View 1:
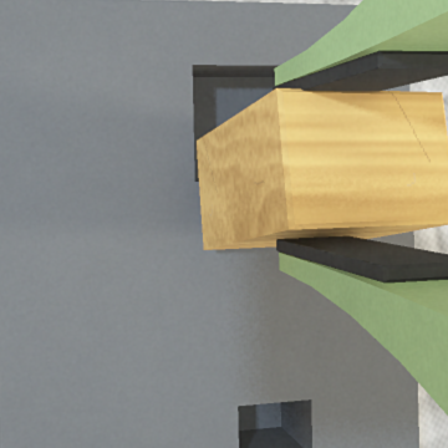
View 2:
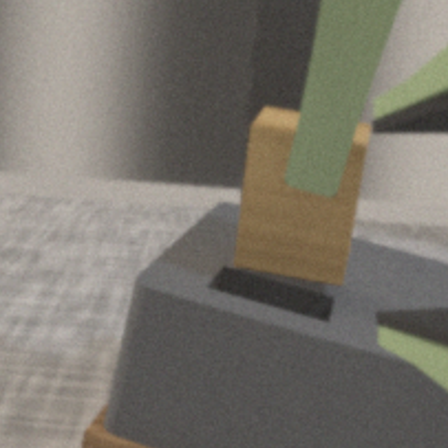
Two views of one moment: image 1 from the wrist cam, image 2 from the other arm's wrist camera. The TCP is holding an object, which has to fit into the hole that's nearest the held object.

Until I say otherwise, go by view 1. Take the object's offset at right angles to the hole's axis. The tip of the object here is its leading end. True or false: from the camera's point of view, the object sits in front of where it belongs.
True
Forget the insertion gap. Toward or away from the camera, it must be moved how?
Away from the camera
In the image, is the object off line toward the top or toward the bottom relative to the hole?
Toward the bottom
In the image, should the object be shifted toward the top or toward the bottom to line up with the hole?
Toward the top
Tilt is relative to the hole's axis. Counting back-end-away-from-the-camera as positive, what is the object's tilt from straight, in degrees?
6 degrees
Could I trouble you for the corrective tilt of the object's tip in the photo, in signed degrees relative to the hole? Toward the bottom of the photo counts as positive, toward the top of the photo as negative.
-9°
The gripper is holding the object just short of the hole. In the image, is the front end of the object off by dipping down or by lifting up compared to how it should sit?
down
